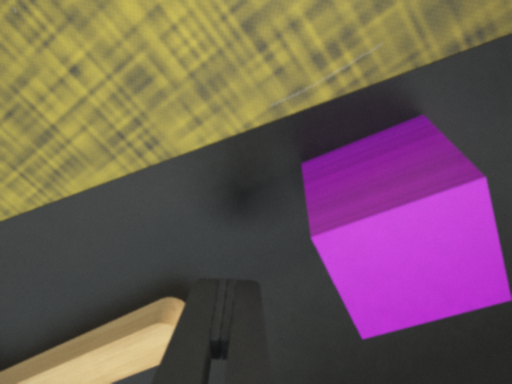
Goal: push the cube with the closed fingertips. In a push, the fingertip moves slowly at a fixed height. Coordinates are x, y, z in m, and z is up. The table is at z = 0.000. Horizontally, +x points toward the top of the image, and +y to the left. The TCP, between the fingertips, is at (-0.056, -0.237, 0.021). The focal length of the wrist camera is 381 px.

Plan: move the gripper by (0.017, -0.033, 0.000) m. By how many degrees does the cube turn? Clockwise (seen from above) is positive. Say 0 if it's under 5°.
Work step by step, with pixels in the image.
The push goes from (228, 288) to (353, 245).
In the image, it goes mostly right.
The center of mass is at (393, 223). Projected to the push's height, it's at (397, 231).
The push's line passes through the center of mass.
Pushing right, through the center of mass, slides it with almost no turn.
Answer: 0
